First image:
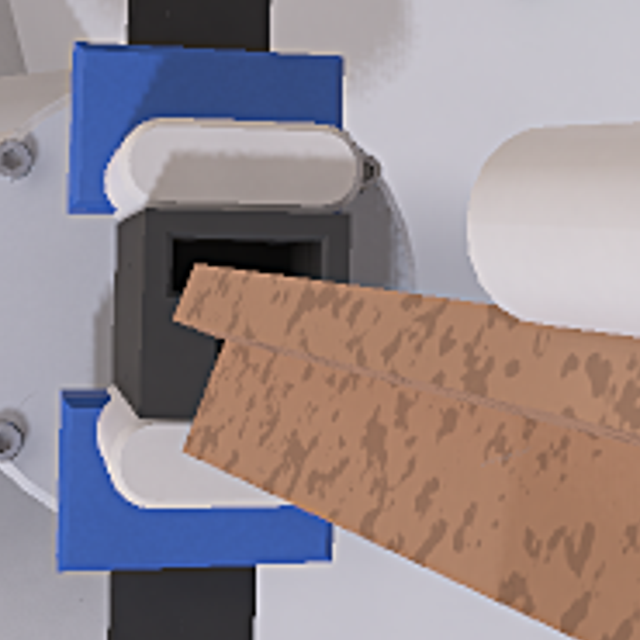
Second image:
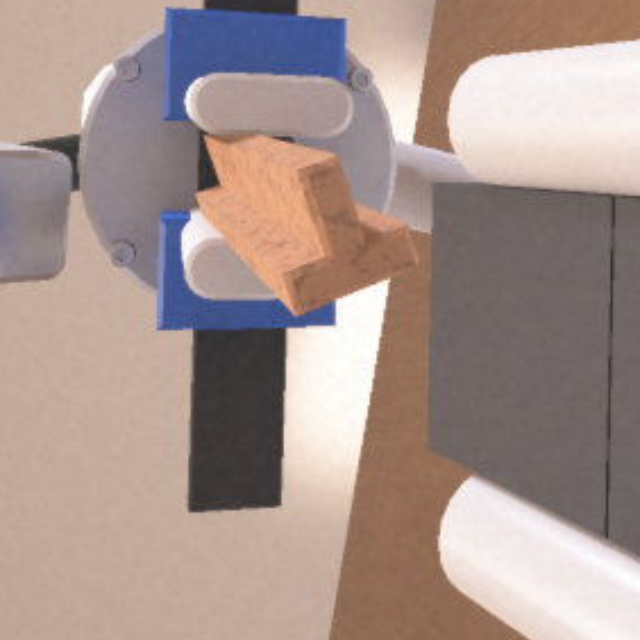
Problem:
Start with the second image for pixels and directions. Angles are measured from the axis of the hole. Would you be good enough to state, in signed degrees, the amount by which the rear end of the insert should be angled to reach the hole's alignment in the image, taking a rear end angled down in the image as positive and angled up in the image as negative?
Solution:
+5.1°

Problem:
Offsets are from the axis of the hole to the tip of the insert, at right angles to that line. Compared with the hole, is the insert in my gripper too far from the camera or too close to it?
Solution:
It's too close to the camera.

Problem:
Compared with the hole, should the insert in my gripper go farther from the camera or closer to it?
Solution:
It should go farther from the camera.

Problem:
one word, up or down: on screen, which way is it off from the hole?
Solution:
up

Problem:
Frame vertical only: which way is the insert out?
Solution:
Toward the top

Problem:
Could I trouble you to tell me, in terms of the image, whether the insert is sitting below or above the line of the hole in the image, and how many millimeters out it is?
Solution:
Above, 3.0 mm

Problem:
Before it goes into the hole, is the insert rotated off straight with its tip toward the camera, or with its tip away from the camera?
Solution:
It's rotated with its tip toward the camera.

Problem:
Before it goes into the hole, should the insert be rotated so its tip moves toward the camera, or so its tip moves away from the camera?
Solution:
It should be rotated so its tip moves away from the camera.
